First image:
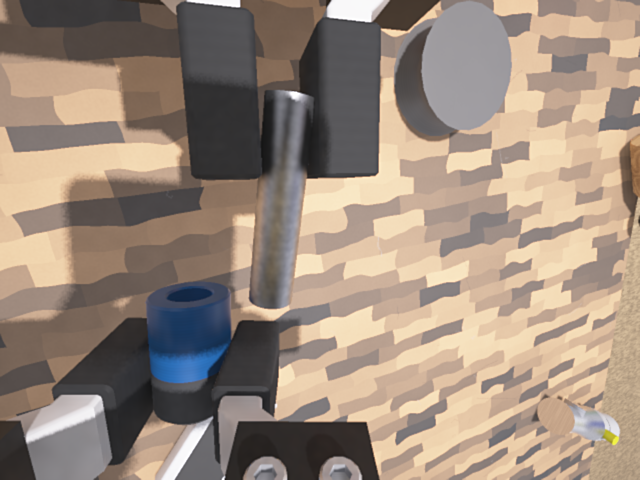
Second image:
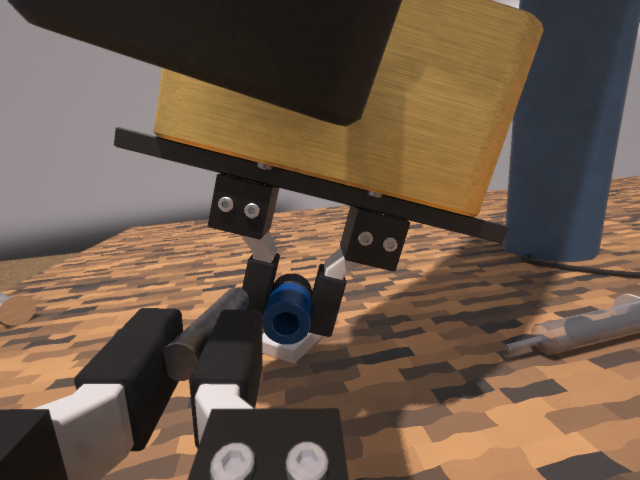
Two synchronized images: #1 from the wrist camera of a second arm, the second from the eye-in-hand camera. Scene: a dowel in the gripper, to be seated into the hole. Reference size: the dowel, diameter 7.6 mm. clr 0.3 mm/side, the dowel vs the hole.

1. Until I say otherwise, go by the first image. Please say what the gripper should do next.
Swing the dowel's back end 4° left and 7° away from the camera, pivoting on its tip. Move the dowel 14.2 mm left and 9.1 mm away from the camera. Then slide it straight in.

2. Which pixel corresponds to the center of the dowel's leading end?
x=270, y=298

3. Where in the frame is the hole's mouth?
x=190, y=293

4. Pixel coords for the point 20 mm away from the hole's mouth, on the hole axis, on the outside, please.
x=185, y=188

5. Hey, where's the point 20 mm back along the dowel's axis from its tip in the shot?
x=281, y=186

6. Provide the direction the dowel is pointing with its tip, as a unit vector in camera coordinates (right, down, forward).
[-0.13, 0.95, 0.28]

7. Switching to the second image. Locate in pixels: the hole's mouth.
x=286, y=324

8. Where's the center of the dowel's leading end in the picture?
x=236, y=299

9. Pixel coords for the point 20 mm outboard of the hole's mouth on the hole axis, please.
x=278, y=369

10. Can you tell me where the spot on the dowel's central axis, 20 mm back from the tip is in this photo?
x=208, y=330

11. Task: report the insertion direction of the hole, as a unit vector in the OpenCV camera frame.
[-0.01, -0.29, 0.96]

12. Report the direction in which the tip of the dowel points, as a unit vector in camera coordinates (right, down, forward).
[0.06, -0.16, 0.98]

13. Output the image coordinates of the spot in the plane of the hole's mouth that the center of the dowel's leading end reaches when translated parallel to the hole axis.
x=237, y=297

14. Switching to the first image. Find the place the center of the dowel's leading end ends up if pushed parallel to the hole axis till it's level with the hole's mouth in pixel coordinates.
x=270, y=305

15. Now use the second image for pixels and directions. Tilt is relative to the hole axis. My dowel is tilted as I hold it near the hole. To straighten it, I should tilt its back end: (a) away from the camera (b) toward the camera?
a

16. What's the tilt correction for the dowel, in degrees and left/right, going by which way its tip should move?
6° left

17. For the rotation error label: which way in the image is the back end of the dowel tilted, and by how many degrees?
Left, 6°

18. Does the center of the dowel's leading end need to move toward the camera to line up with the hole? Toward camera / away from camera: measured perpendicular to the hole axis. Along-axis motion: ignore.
no

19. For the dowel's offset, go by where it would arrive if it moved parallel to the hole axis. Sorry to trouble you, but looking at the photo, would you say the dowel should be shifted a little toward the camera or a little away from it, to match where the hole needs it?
away
